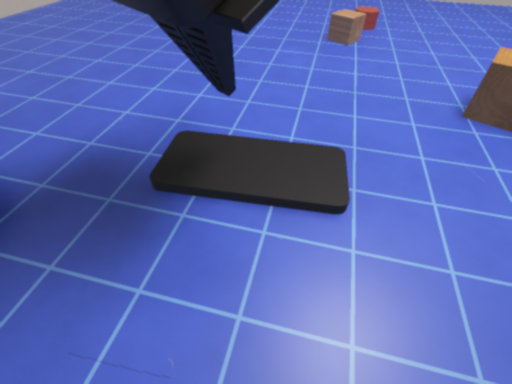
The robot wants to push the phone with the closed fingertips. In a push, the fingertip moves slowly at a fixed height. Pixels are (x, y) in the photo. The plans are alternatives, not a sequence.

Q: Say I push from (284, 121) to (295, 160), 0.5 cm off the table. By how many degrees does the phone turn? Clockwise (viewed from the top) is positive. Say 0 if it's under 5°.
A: 20

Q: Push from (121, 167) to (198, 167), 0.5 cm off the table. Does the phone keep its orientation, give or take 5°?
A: Yes
